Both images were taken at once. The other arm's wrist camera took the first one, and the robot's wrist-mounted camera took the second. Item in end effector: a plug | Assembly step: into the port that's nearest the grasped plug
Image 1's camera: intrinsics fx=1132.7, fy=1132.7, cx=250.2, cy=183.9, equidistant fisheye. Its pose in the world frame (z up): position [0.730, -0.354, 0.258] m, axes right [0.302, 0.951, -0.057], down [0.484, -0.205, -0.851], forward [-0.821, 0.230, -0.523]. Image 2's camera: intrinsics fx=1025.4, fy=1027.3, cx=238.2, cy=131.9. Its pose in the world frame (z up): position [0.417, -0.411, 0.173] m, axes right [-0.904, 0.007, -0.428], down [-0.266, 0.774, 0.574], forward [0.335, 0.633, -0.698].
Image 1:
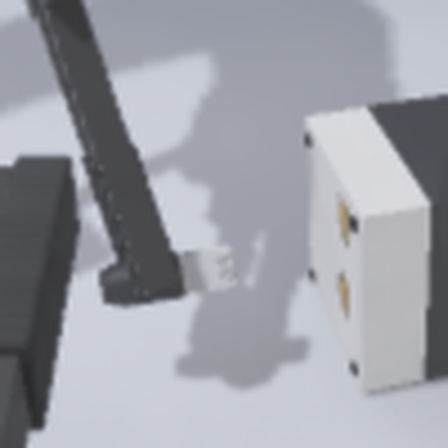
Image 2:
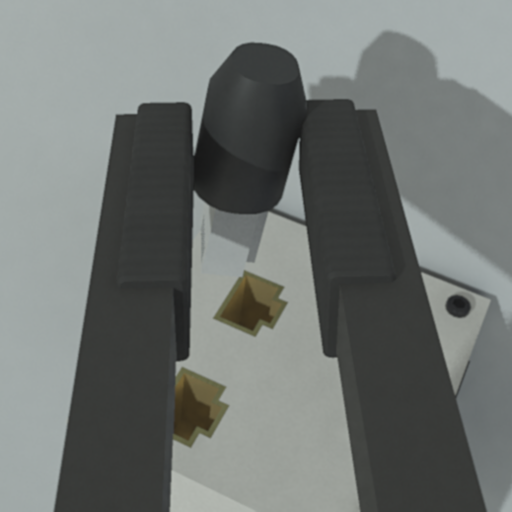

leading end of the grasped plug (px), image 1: [232, 265]
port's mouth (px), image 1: [344, 221]
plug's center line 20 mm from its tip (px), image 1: [164, 276]
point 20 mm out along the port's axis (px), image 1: [277, 232]
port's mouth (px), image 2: [186, 406]
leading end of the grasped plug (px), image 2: [220, 249]
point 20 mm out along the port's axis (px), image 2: [191, 337]
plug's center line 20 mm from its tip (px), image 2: [242, 160]
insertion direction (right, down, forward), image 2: [-0.08, 0.75, 0.66]
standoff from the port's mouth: 34 mm
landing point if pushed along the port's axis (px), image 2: [208, 371]
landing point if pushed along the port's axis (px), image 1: [344, 245]
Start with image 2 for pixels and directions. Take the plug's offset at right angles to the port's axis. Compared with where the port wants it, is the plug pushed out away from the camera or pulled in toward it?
Pushed out
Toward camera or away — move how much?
8 mm toward the camera.
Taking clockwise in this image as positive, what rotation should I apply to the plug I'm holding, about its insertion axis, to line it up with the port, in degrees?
+27°
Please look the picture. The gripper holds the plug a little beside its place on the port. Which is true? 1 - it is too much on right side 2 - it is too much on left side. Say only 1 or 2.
1
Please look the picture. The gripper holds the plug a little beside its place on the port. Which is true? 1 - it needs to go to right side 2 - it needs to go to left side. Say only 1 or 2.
2
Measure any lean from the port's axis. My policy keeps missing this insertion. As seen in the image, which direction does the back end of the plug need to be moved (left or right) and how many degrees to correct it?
Left, 5 degrees
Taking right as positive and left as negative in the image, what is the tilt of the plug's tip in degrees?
-5°
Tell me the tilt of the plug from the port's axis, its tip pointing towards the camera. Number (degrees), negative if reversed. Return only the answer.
1
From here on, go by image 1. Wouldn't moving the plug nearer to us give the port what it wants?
Yes
